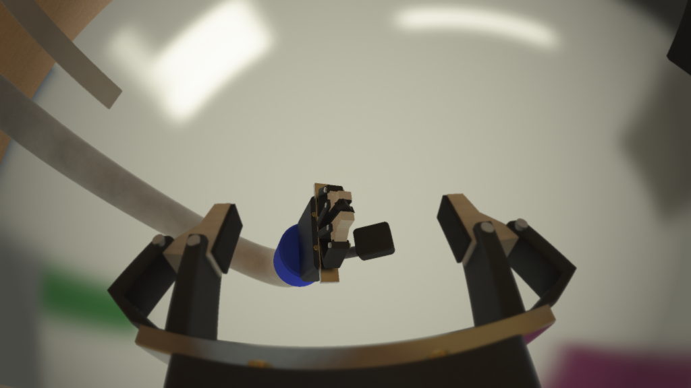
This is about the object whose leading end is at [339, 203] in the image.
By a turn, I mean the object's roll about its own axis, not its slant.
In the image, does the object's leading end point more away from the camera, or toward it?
toward
